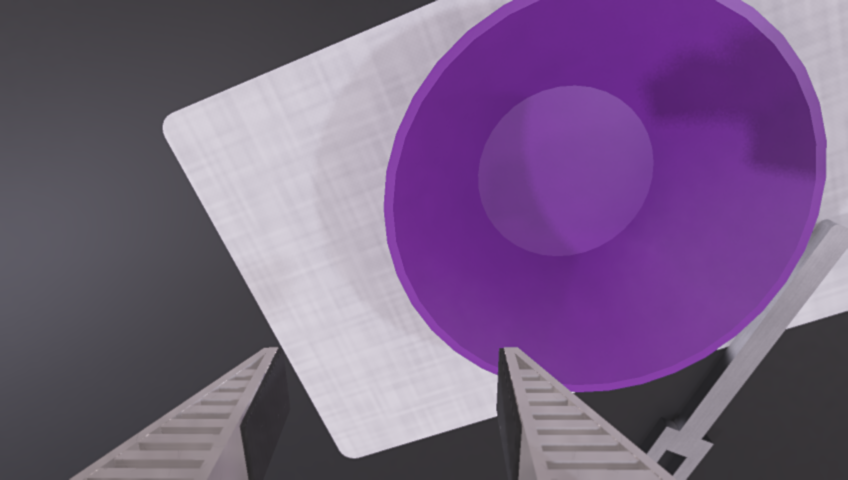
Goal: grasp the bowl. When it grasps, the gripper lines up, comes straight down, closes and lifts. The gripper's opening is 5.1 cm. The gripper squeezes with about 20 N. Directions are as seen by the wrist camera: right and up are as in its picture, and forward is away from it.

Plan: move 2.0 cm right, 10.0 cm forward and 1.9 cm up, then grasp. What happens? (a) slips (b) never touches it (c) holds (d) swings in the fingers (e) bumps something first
d

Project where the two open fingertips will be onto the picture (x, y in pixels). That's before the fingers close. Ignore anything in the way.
(394, 273) and (512, 273)
